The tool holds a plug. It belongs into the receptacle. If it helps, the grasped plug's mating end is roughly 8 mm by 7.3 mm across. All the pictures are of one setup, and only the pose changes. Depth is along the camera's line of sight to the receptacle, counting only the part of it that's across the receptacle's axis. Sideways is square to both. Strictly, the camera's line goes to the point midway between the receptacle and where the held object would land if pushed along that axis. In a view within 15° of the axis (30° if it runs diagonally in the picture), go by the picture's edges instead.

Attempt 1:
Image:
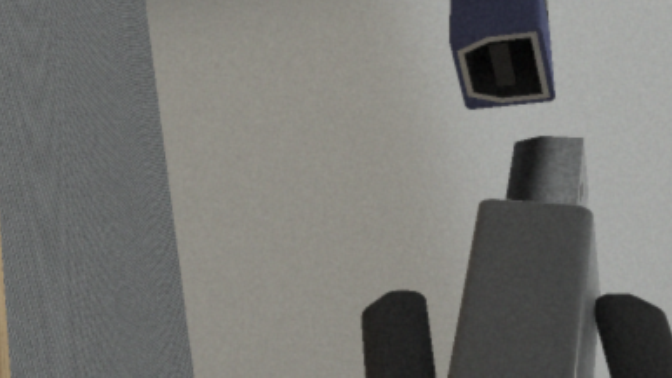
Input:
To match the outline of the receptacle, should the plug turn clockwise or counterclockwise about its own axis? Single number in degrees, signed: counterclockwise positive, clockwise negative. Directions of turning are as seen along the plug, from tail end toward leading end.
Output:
+4.3
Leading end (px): (551, 161)
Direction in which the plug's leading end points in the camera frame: [0.30, -0.55, 0.78]

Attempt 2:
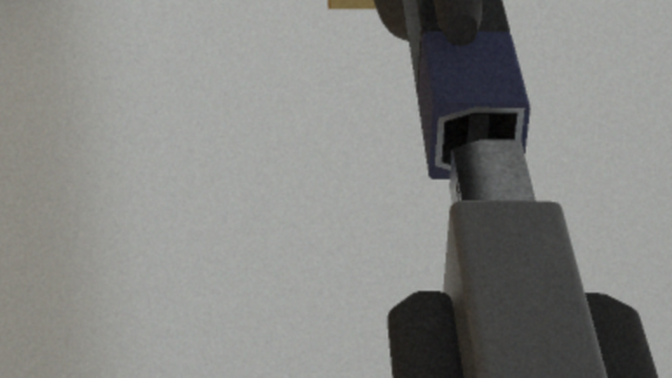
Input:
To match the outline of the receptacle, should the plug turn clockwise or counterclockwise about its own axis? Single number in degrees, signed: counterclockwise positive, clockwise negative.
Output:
0.0
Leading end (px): (484, 166)
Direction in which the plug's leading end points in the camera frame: [0.05, -0.50, 0.87]

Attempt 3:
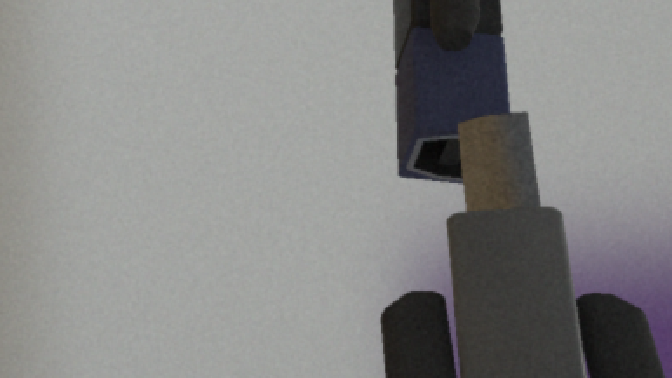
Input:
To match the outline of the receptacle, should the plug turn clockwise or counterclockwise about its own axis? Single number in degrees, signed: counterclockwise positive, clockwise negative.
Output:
-16.9
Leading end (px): (493, 131)
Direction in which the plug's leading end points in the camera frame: [0.04, -0.76, 0.65]

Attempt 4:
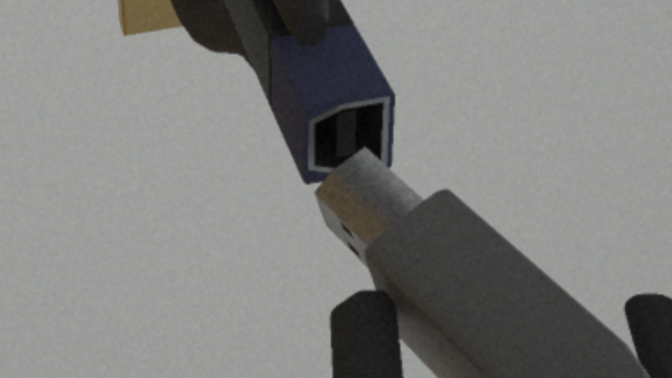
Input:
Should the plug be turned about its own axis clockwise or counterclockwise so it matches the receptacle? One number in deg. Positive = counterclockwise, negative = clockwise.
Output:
-16.1
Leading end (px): (345, 188)
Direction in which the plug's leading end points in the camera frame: [-0.51, -0.39, 0.77]

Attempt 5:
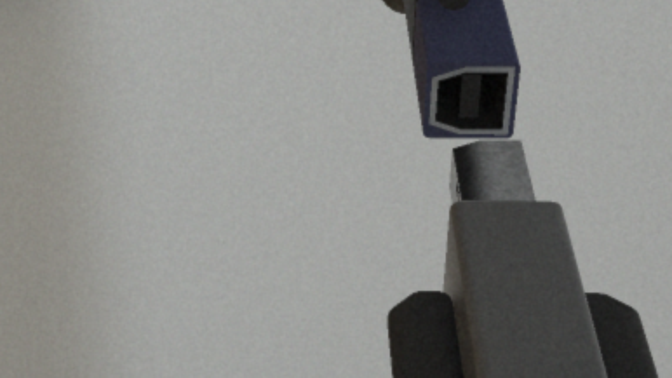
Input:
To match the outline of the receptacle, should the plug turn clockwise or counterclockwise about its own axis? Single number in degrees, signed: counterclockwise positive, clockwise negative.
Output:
0.0
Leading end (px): (484, 166)
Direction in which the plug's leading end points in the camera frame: [0.05, -0.50, 0.87]

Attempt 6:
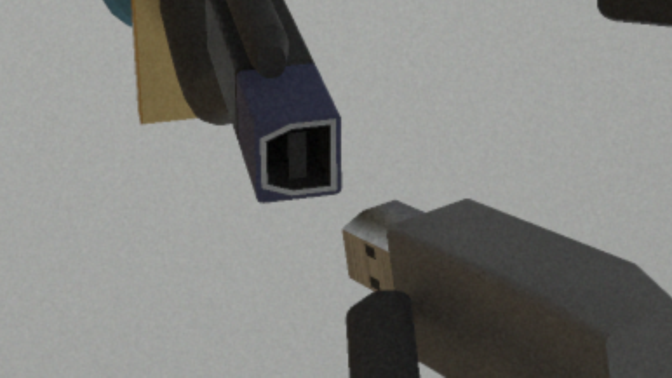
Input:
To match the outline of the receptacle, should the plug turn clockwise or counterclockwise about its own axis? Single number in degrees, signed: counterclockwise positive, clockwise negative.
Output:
-1.8
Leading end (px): (371, 242)
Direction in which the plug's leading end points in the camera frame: [-0.43, -0.02, 0.90]

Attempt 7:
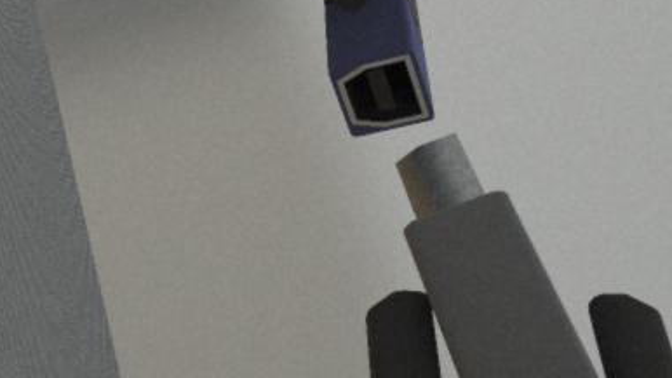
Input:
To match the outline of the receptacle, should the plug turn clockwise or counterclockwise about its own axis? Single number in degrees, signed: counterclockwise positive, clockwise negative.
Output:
-0.5
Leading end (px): (432, 167)
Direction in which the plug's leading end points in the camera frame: [-0.15, -0.49, 0.86]

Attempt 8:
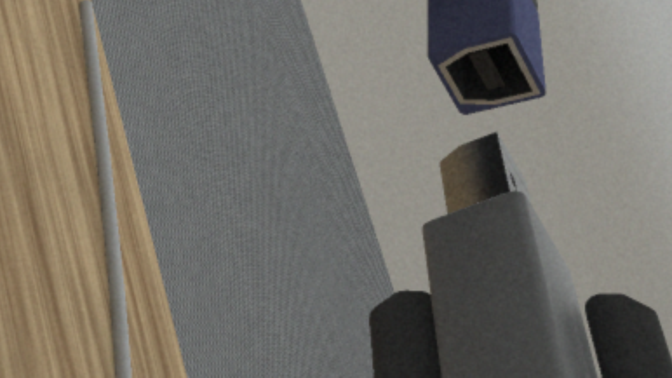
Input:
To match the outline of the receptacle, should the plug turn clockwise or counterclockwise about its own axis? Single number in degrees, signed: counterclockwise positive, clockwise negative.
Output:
-2.3
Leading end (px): (480, 166)
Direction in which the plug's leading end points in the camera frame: [0.05, -0.50, 0.87]
